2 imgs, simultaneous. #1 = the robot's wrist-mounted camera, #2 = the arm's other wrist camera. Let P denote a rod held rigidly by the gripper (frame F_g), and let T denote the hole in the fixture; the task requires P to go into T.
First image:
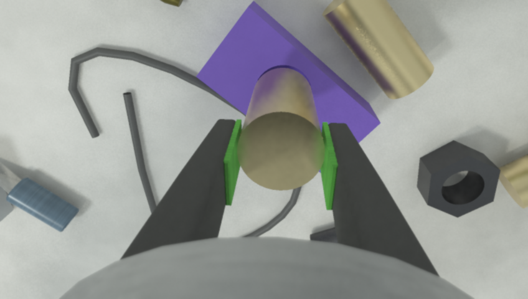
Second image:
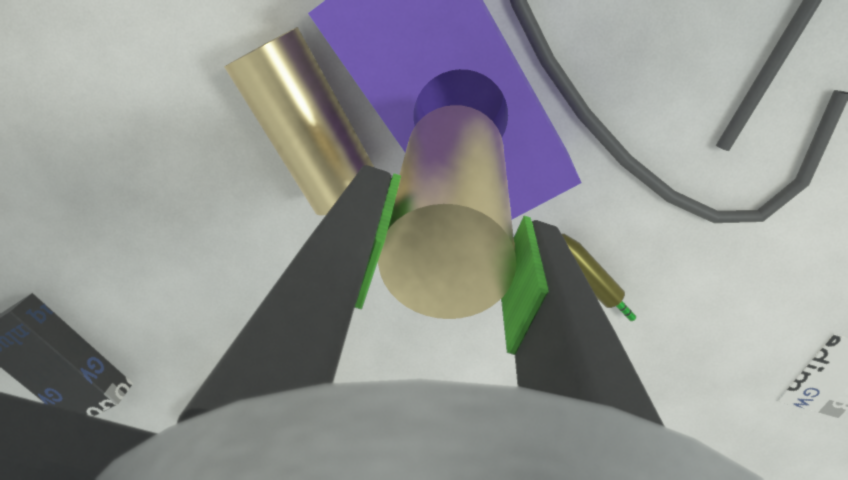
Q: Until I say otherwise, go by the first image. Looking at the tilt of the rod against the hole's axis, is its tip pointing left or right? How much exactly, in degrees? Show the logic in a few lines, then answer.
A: Tip at [282, 97]
50 mm back along its center line: [281, 143]
If it were straight, that would be at [280, 148]
The difference has a component of 0.3 px right
At about 3.04 px/mm, that's 0.3 / 3.04 = 0.1 mm
Its rear end leans asin(0.1 / 50) = 0° that way
=> 0 degrees
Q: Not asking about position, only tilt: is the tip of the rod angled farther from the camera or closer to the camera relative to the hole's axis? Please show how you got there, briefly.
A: If it were straight, the rod would be seen about 19° from end-on
It's seen about 17° from end-on
Its rear end leans 19 - 17 = 2° closer to the camera, so its tip points farther from the camera
=> farther
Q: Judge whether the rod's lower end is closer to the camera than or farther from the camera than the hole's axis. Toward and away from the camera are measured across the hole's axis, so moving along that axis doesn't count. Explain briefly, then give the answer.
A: The first image: tip at [282, 97], hole at [282, 93]
The second image: tip at [455, 152], hole at [460, 117]
Let g be the gap along the axis, d the offset away from the first image's camera, and s the offset to the right in the first image
s ≈ -0.2 mm
In the first image it looks 1.9 mm out along the axis: 0.32 g + 0.95 d = 1.9
In the second image it looks 9.6 mm out along the axis: 0.29 g - 0.91 d - 0.3 s = 9.6
Solving: g = 19.0 mm, d = -4.4 mm
=> closer
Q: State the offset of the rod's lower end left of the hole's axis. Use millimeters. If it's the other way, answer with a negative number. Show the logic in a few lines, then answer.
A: Tip at [282, 97], hole at [282, 93]
Gap along the axis ≈ 18.9 mm
Pushed straight in, it lands at [282, 85]
Its miss has a component of 0.4 px left
Scale that way ≈ 1.98 px/mm
Offset = 0.4 / 1.98 = 0.2 mm
=> +0.2
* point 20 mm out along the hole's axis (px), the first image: [282, 107]
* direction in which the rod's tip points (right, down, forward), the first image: [0.06, -0.43, 0.90]
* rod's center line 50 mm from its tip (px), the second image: [448, 245]
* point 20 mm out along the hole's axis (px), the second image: [459, 139]
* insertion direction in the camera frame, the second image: [0.06, -0.49, 0.87]
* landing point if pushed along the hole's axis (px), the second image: [456, 130]
